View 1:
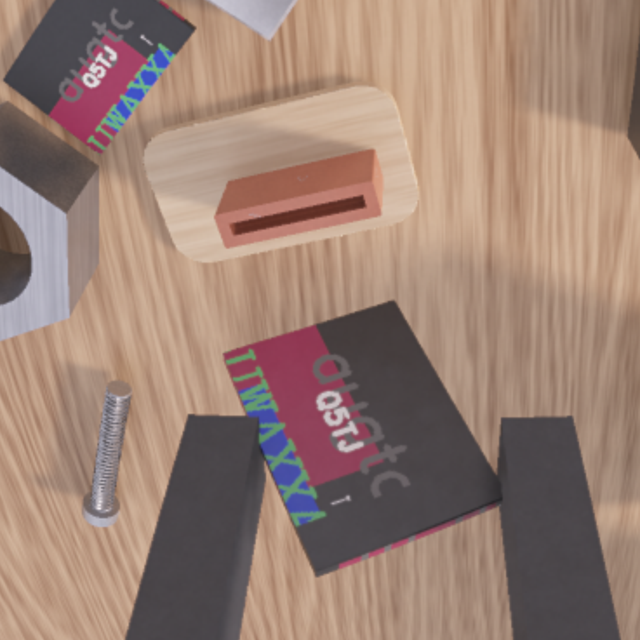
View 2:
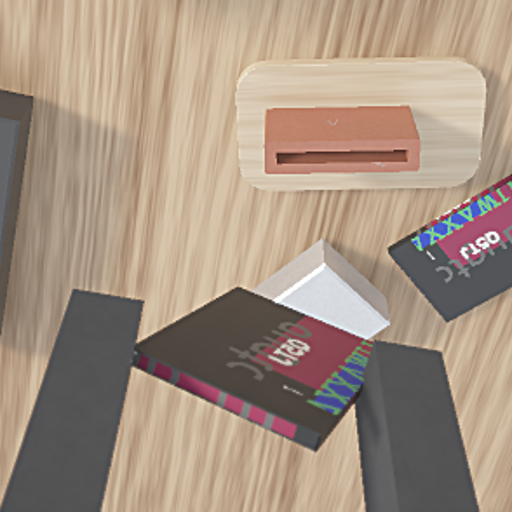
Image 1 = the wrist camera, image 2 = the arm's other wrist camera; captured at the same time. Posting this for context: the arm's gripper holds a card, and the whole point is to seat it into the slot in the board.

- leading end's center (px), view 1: (310, 329)
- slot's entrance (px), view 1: (296, 215)
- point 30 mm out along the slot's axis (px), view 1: (275, 312)
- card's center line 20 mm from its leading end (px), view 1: (371, 453)
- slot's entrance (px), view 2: (342, 157)
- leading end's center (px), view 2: (309, 322)
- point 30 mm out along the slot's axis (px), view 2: (354, 254)
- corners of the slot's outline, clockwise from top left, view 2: (276, 152), (408, 149), (407, 161), (276, 164)
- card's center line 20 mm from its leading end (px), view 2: (258, 365)
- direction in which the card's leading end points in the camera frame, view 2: [0.35, -0.01, 0.94]
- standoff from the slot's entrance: 41.5 mm
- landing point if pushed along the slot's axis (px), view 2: (302, 173)
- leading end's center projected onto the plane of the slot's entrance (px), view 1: (332, 189)
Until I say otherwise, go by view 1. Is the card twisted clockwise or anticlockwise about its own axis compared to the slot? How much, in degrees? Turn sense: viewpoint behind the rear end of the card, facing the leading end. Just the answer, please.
clockwise, 14°
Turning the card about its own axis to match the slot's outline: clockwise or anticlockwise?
anticlockwise
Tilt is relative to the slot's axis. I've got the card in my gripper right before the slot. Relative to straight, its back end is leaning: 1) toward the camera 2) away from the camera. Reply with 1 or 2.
2
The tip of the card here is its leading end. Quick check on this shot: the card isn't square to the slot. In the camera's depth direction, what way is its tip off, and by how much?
Toward the camera, 14°
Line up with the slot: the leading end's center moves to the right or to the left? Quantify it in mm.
left, 5.1 mm
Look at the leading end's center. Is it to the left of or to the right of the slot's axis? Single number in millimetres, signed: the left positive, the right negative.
-5.1
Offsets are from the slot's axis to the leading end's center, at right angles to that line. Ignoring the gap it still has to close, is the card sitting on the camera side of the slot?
Yes
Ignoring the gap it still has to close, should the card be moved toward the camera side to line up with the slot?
No
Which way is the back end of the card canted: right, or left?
It's canted right.
